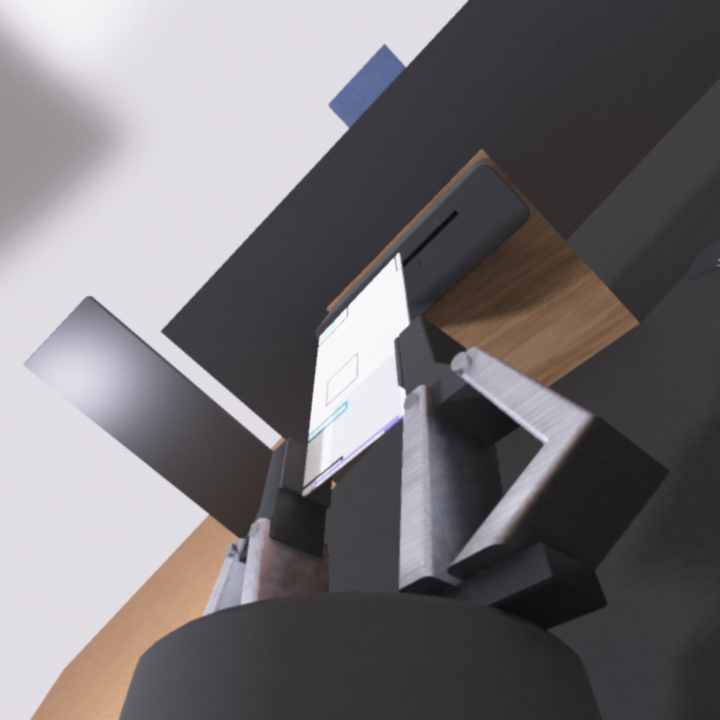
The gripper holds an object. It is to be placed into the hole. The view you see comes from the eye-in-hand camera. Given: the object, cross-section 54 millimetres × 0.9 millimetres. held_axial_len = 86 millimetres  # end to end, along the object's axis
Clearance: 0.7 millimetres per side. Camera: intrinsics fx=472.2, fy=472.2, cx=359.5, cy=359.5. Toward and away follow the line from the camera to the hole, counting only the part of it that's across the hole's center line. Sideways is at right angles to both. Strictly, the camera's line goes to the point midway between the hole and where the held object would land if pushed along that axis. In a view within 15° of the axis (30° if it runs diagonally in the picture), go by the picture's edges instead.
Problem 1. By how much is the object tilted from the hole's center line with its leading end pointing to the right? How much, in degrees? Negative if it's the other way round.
-16

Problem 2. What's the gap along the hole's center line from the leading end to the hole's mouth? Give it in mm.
Can't tell exactly when looking along the axis: roughly 12 to 34 mm. A side view would settle it.
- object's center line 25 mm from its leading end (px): x=357, y=331
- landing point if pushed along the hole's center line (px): x=365, y=285
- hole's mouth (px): x=410, y=257

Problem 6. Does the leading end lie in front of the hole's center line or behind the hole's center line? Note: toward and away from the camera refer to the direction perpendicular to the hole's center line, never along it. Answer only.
behind

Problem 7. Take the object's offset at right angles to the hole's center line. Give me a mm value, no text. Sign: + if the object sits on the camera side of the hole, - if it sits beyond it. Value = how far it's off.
-21.7
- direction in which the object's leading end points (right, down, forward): [0.00, -0.63, 0.78]

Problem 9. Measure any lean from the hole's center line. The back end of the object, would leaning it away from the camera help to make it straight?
No

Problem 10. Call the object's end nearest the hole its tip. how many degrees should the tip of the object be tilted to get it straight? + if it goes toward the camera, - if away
-7°
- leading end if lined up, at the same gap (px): x=405, y=268
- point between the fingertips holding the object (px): x=360, y=405

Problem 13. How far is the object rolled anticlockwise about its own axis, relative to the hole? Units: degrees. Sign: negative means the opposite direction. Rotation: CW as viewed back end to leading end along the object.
2
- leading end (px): x=357, y=298

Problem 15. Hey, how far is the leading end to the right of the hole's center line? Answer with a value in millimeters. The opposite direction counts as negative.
-11.8

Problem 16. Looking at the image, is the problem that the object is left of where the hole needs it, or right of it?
It's left of it.
